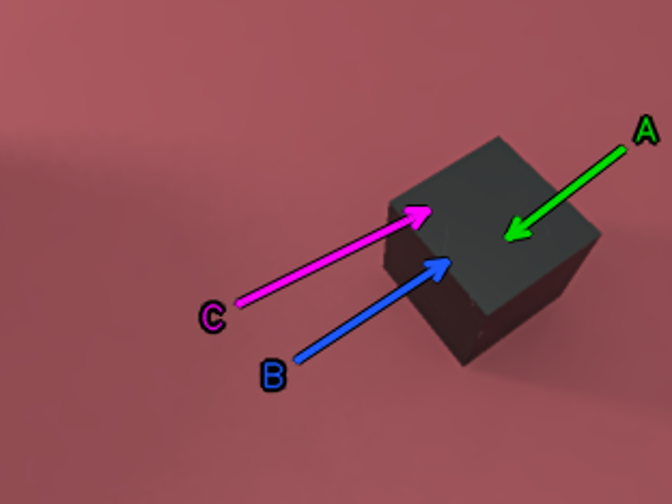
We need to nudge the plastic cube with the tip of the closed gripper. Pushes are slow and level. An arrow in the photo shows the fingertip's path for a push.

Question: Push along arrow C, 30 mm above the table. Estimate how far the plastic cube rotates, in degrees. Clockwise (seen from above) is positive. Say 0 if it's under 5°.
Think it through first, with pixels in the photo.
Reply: The push goes from (239, 303) to (426, 210).
In the photo, it goes mostly right.
The center of mass is at (480, 252). Projected to the push's height, it's at (489, 229).
The push's line passes above the center of mass.
Pushing right, above the center of mass, turns it clockwise.
Answer: 22
